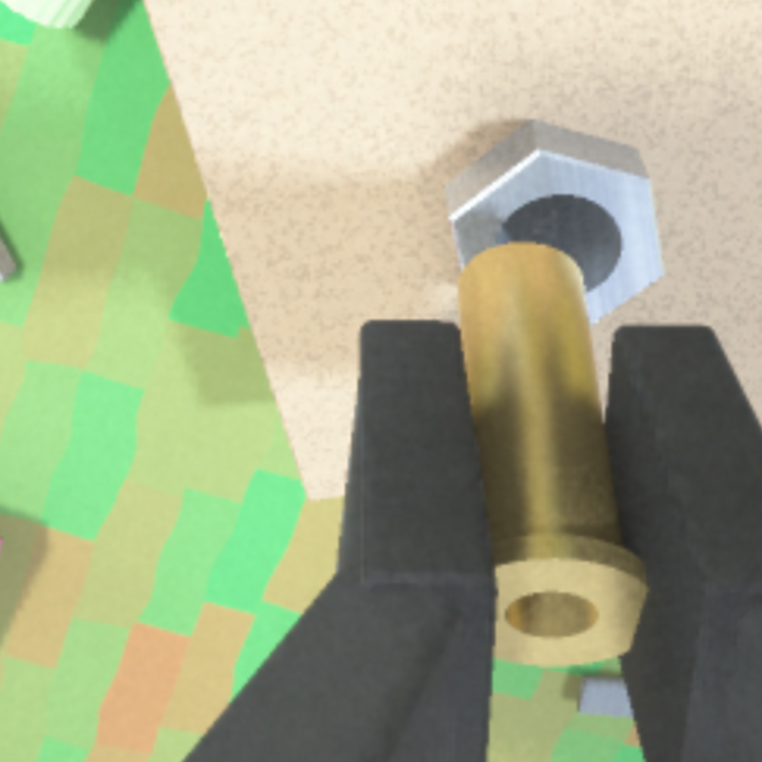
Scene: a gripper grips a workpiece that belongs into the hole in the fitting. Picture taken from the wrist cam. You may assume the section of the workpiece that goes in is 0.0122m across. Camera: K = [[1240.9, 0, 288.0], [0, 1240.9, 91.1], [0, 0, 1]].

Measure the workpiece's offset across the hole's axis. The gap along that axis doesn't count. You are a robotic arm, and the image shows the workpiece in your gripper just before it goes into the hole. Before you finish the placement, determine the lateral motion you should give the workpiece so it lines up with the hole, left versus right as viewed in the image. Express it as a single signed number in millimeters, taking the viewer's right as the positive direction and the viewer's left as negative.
+4.5 mm
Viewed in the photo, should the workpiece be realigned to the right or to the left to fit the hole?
Right
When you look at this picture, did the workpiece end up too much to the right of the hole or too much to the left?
left
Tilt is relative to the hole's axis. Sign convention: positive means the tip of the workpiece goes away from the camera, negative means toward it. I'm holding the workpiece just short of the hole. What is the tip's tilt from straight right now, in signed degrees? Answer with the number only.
-12
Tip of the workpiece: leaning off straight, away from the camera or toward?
Toward
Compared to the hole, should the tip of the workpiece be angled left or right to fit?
Left.
